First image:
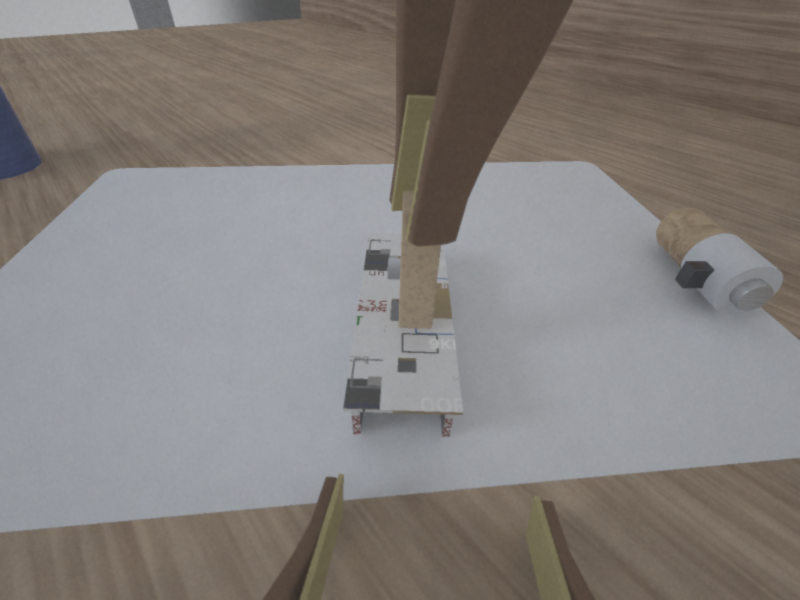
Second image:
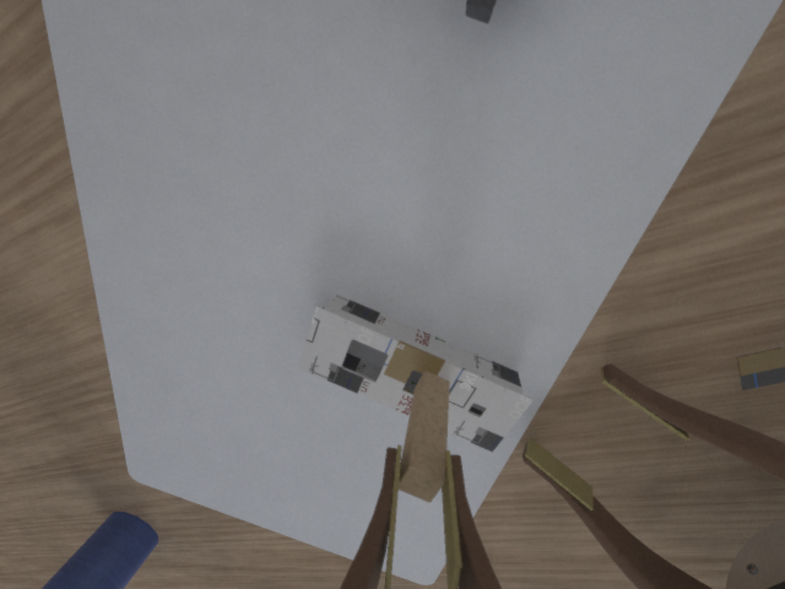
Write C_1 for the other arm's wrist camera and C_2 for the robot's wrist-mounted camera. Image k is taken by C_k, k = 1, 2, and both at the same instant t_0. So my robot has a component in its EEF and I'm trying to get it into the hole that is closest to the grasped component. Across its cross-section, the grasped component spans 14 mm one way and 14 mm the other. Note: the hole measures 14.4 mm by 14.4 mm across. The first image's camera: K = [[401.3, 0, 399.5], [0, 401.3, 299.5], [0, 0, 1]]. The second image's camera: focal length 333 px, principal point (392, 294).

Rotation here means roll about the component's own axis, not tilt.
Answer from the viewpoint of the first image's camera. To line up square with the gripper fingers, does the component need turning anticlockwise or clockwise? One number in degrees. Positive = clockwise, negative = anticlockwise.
-18
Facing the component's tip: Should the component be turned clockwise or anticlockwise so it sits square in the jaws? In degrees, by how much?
clockwise, 18°
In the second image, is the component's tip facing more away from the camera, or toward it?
away
